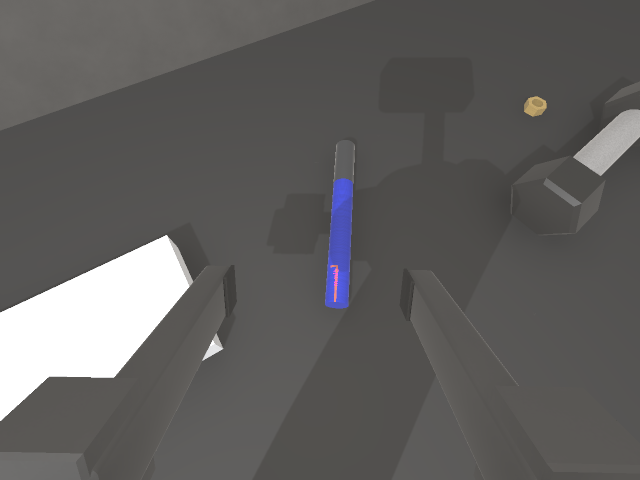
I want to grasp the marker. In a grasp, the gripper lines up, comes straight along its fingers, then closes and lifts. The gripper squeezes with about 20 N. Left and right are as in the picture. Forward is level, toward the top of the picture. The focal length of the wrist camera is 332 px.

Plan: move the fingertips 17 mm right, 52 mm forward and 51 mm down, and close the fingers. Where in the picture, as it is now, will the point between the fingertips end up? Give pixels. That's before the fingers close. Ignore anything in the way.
[341, 238]

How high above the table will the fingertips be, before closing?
14 mm

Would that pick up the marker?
Yes

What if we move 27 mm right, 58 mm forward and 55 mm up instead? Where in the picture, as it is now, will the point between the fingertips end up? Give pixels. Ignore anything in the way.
[380, 123]
